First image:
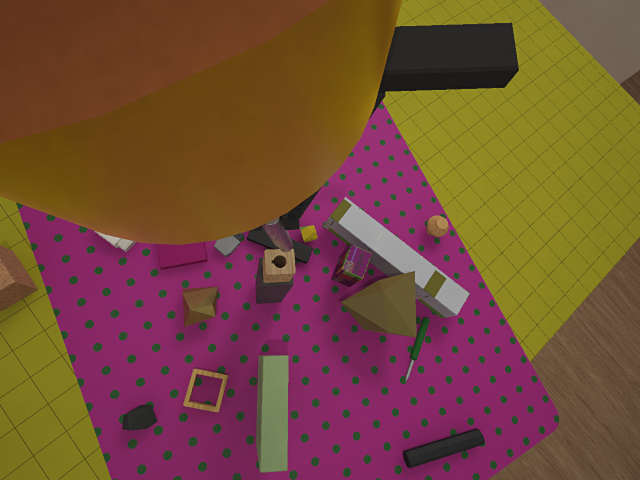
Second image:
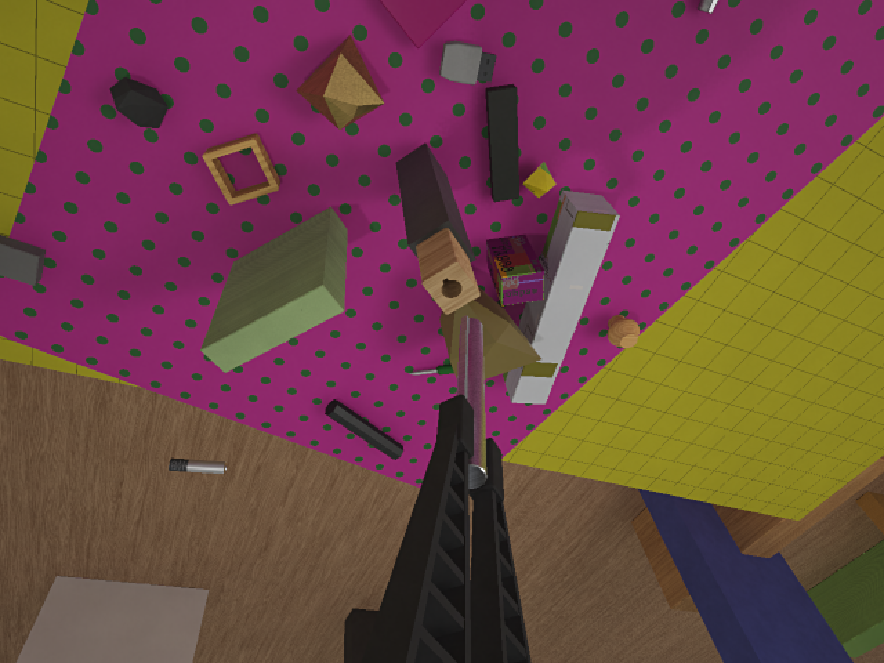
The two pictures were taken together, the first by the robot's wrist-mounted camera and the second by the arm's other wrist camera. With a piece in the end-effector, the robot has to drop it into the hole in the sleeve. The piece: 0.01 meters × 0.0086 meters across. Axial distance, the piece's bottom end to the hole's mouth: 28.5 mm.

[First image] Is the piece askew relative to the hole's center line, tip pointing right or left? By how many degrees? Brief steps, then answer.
Tip at (285, 245)
50 mm back along its center line: (276, 227)
If it were straight, that would be at (296, 218)
The difference has a component of 18.8 px left
At about 2.05 px/mm, that's 18.8 / 2.05 = 9.2 mm
Its rear end leans asin(9.2 / 50) = 11° that way, so its tip points right
So: right, 11°
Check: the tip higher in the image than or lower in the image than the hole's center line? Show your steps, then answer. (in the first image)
Tip at (285, 245), hole at (280, 261)
Gap along the axis ≈ 28.5 mm
Pushed straight in, it lands at (281, 256)
Its miss has a component of 5.1 px up in the image
Scale that way ≈ 1.43 px/mm
Offset = 5.1 / 1.43 = 3.6 mm
So: higher
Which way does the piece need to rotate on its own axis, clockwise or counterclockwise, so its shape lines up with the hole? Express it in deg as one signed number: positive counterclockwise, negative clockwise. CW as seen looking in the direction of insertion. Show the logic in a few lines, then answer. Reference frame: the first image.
Across its tip, its midline runs from (277, 245) to (293, 245)
Matched to the hole, that would run from (277, 246) to (293, 244)
So it's rolled about 2° clockwise
So: +2
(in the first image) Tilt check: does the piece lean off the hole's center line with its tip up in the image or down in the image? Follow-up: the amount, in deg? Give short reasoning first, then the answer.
Tip at (285, 245)
50 mm back along its center line: (276, 227)
If it were straight, that would be at (296, 218)
The difference has a component of 9.8 px down in the image
At about 1.94 px/mm, that's 9.8 / 1.94 = 5.1 mm
Its rear end leans asin(5.1 / 50) = 6° that way, so its tip points up in the image
So: up, 6°
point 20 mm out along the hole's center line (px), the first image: (282, 254)
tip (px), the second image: (471, 327)
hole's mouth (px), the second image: (451, 289)
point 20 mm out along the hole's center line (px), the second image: (458, 317)
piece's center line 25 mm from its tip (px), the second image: (471, 365)
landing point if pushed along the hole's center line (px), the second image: (460, 287)
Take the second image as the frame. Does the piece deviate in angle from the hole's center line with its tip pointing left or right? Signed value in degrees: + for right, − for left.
+8
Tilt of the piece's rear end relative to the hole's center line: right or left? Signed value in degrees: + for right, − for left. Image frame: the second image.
-8
